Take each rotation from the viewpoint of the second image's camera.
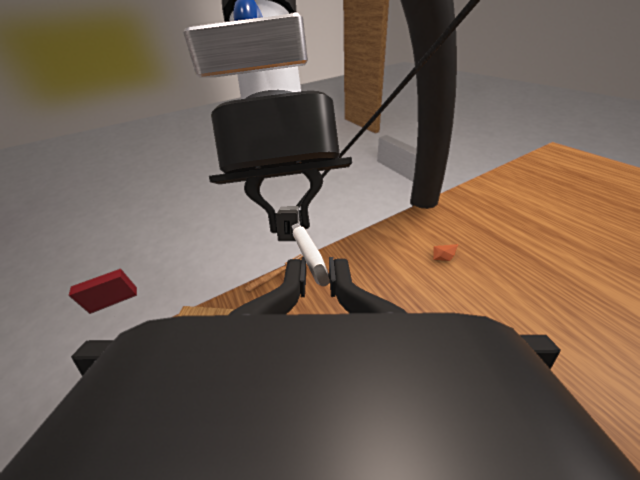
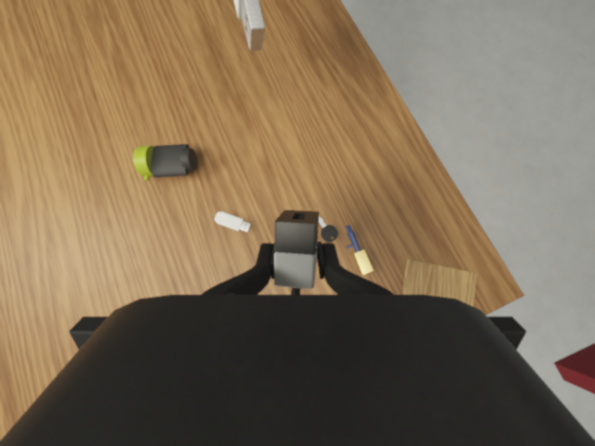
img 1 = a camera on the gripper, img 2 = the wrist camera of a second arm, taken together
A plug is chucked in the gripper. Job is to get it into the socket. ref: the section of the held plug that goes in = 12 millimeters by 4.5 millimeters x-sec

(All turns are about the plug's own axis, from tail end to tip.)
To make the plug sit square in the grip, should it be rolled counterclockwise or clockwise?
Counterclockwise

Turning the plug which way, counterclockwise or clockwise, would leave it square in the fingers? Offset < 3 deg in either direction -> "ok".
Counterclockwise
